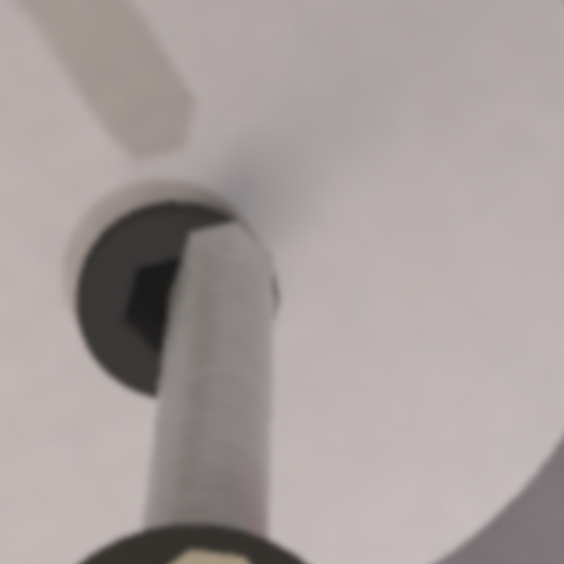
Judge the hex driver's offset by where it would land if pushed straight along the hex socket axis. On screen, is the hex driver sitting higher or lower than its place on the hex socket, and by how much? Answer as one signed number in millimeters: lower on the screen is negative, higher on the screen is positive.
+4.8 mm
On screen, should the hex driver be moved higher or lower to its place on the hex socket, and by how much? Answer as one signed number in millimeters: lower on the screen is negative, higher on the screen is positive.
-4.8 mm
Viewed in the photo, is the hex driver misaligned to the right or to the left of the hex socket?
Right
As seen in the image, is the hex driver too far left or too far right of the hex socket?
Too far right
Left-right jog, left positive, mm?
3.9 mm
